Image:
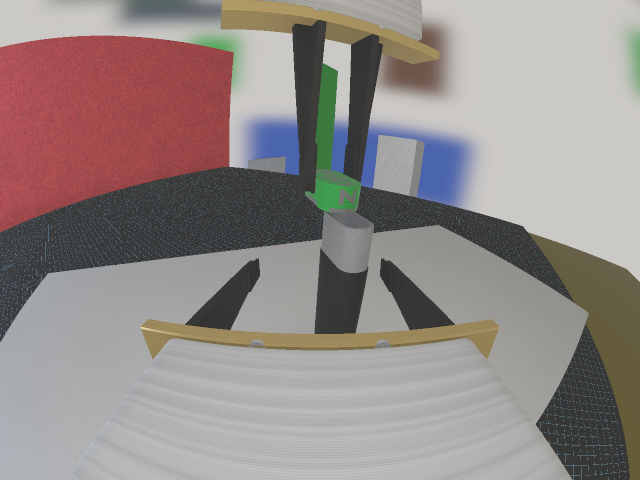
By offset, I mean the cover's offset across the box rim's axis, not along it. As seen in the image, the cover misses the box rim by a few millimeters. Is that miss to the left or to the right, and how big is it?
To the left, 9.8 mm

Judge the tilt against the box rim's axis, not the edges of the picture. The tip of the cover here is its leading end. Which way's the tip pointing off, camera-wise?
Away from the camera.

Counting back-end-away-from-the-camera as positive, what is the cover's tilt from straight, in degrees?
-2 degrees

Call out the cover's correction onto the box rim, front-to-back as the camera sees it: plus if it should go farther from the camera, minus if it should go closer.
-11.9 mm

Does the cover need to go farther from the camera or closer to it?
Closer to the camera, by 11.9 mm.

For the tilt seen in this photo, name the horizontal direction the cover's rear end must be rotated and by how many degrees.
Left, 3°

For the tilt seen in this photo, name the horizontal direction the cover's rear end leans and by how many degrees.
Right, 3°
